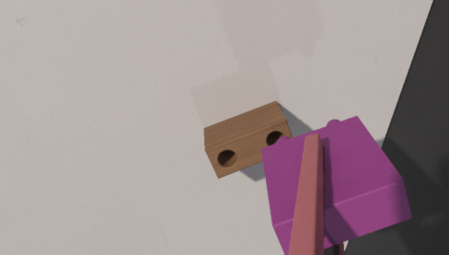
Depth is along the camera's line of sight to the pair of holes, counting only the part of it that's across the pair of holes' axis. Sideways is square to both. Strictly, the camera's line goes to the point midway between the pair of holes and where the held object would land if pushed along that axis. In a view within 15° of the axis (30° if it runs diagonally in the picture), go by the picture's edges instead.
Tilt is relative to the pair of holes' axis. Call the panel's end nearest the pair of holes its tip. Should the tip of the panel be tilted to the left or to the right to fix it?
The tip should be tilted to the left.
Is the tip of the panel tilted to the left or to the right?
The tip is tilted to the right.
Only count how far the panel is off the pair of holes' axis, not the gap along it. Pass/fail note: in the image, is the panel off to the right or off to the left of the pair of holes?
Off to the right
